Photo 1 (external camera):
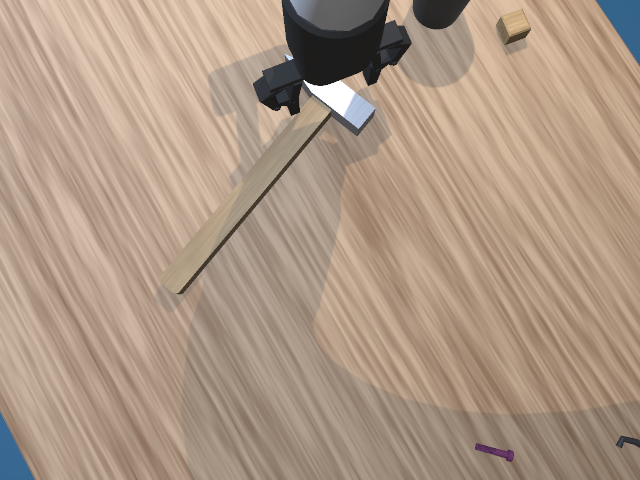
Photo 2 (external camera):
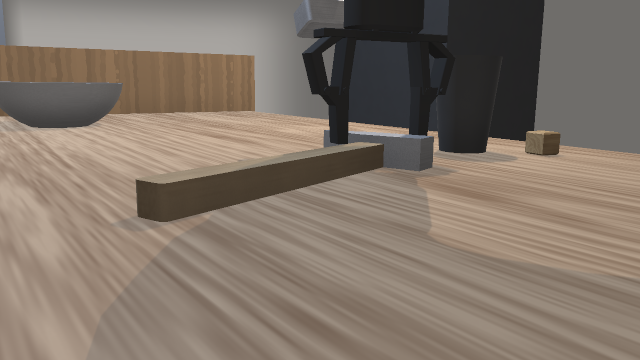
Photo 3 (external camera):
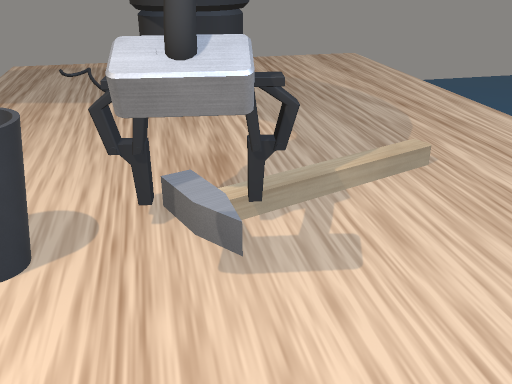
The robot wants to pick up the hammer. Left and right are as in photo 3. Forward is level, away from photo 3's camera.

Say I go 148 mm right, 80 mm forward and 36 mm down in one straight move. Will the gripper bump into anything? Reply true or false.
true
